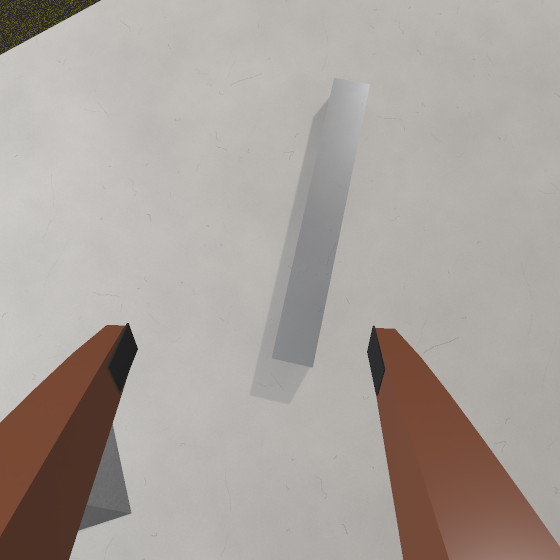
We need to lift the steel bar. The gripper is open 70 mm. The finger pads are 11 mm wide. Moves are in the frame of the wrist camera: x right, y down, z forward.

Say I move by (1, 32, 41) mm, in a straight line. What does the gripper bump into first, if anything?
Nothing

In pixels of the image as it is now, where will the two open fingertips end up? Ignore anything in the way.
(175, 400) and (347, 403)

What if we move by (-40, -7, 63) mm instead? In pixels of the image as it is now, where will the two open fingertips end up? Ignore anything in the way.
(99, 301) and (250, 303)

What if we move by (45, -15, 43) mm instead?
(283, 284) and (454, 286)

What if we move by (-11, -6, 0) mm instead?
(98, 314) and (334, 317)

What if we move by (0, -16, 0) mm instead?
(133, 283) and (369, 285)
